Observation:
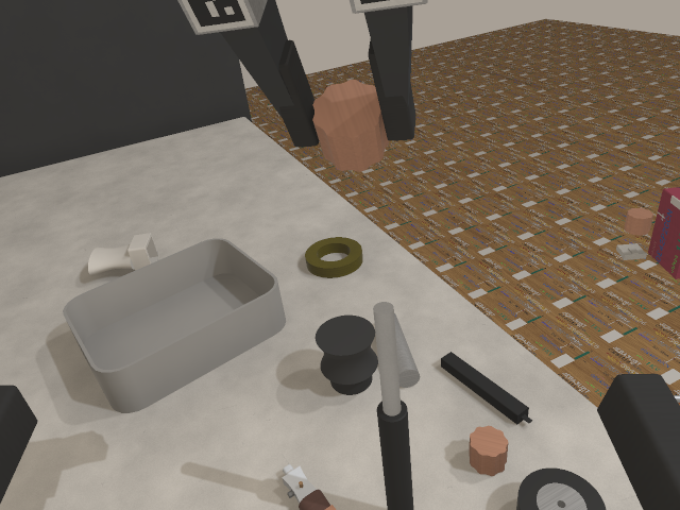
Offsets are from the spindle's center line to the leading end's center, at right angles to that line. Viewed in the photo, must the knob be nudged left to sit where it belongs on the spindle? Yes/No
No
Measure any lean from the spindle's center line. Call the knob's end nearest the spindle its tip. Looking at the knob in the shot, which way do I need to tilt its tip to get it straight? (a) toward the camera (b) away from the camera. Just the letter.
a
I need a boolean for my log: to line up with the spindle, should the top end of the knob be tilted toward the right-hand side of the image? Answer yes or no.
yes
